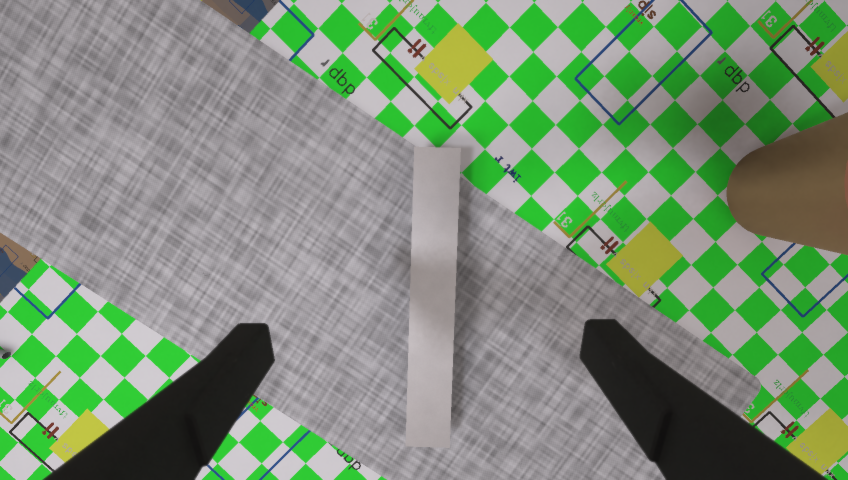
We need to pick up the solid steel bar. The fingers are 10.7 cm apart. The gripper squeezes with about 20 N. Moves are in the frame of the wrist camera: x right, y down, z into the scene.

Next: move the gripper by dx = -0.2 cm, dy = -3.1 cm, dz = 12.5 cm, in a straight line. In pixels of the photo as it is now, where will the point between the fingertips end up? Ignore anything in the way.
(422, 245)

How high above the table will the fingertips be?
-0.8 cm

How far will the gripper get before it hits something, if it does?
About 12.0 cm
